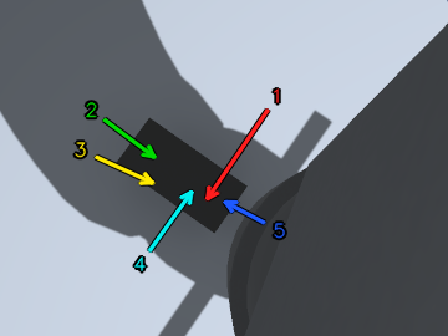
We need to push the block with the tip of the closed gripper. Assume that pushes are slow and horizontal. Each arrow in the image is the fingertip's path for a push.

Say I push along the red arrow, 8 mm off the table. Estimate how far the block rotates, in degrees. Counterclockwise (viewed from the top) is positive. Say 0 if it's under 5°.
-42
